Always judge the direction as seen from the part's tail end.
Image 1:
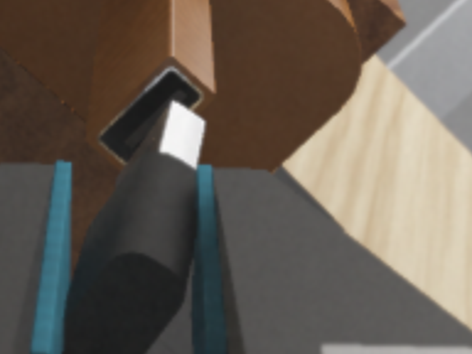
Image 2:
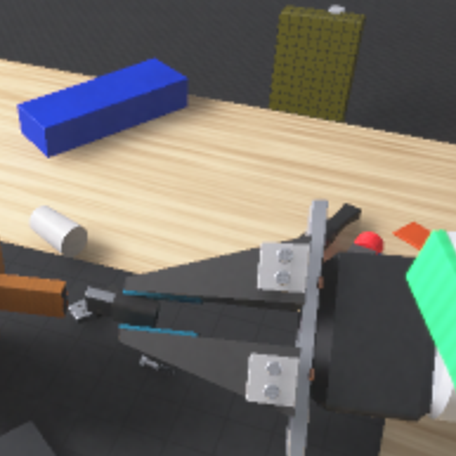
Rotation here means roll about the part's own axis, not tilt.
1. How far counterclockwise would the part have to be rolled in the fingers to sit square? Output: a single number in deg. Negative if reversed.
+30
